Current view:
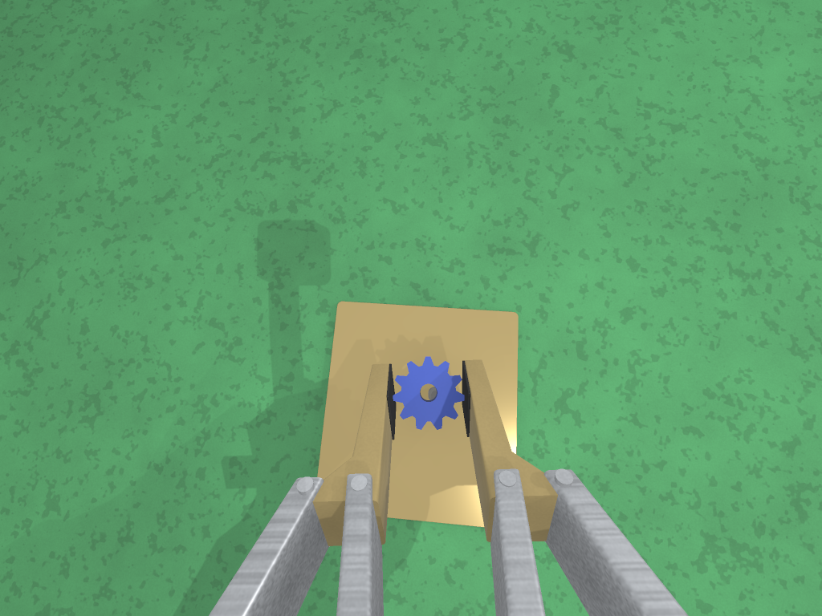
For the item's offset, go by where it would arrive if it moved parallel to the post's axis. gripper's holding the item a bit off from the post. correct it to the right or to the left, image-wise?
to the right

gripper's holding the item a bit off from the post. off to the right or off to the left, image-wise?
to the left

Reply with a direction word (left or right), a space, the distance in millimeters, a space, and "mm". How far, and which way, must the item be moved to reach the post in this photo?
right 3.2 mm

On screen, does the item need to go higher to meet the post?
No
